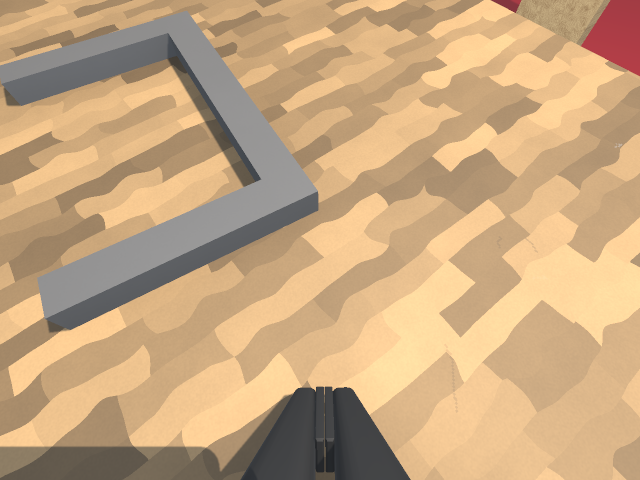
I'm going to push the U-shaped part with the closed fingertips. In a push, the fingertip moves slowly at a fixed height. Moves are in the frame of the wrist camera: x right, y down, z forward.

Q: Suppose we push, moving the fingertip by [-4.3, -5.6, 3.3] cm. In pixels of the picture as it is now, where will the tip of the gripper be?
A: [212, 216]

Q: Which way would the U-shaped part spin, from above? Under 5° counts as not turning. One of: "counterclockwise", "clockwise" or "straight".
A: straight
